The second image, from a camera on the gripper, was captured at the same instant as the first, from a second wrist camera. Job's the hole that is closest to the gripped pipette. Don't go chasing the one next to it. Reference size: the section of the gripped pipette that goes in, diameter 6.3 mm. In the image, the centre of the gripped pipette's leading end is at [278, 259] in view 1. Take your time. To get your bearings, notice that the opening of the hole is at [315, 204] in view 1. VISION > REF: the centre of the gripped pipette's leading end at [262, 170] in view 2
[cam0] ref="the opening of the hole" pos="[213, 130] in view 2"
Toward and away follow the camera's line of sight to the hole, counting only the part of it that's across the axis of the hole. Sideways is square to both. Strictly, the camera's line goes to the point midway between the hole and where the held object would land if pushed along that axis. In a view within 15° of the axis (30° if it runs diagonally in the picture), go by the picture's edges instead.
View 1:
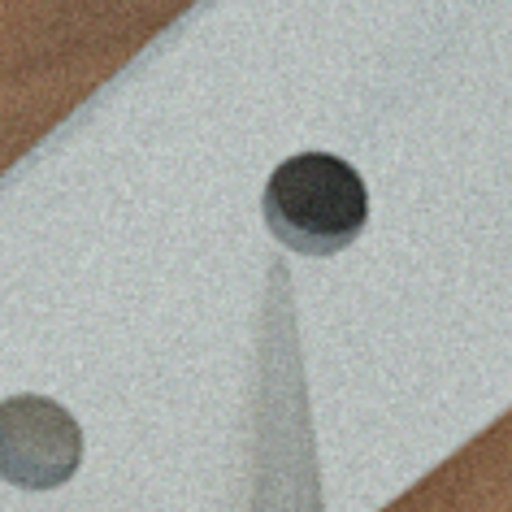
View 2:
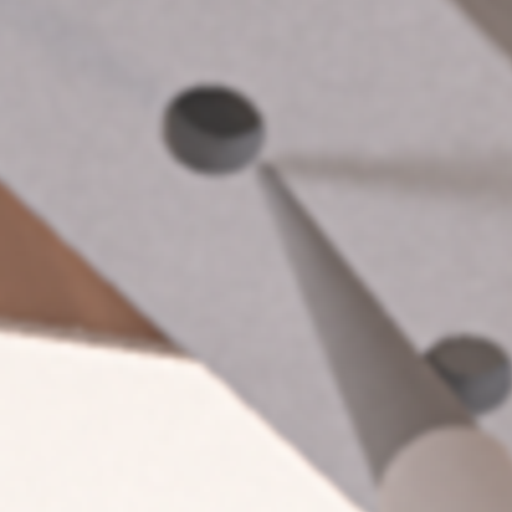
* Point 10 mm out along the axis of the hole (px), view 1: [297, 244]
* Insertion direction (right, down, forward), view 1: [0.11, -0.37, 0.92]
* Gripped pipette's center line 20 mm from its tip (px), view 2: [330, 287]
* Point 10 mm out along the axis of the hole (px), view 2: [191, 206]
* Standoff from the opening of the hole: 1 mm
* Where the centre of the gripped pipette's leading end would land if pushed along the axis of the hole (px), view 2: [265, 161]
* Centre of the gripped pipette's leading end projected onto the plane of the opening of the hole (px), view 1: [280, 254]
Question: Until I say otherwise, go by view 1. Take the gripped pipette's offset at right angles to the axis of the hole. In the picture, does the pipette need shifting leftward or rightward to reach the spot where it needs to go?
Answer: It needs shifting rightward.
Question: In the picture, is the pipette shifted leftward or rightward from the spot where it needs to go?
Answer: It's shifted leftward.
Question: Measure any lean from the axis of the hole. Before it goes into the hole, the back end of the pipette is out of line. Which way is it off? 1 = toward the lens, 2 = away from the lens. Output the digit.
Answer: 2
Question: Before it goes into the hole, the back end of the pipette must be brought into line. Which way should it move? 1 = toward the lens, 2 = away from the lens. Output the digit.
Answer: 1
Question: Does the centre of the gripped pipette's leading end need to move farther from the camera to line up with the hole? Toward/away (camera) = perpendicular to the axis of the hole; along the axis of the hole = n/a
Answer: No
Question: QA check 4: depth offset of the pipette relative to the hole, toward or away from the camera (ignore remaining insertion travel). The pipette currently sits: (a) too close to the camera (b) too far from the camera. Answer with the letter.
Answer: b
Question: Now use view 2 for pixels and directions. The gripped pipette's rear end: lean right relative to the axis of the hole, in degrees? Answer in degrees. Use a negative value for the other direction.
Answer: 15
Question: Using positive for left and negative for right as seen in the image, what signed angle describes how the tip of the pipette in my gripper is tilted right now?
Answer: 15°
